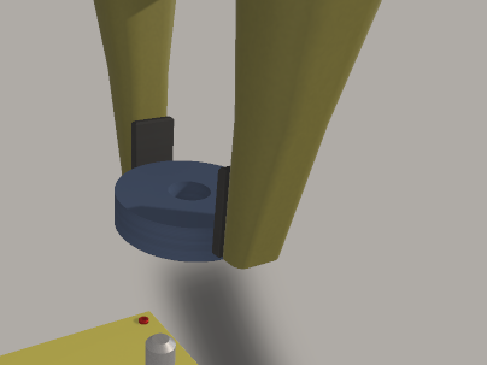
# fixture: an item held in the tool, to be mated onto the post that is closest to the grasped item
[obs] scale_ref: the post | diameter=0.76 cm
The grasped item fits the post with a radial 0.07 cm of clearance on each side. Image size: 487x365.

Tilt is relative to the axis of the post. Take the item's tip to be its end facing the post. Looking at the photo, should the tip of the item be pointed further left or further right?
It should be pointed further right.

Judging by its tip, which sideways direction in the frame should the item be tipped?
Right

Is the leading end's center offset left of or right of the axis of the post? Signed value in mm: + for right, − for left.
5.0

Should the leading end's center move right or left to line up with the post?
Left

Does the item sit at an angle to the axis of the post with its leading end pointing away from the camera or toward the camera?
Away
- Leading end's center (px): [186, 222]
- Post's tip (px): [160, 338]
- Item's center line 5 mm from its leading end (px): [188, 202]
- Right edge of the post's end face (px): [169, 339]
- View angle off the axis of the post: 52°
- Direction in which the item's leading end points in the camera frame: [-0.03, 0.84, 0.55]
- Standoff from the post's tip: 32.1 mm
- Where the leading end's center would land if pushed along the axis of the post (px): [180, 338]
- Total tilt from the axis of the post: 4°
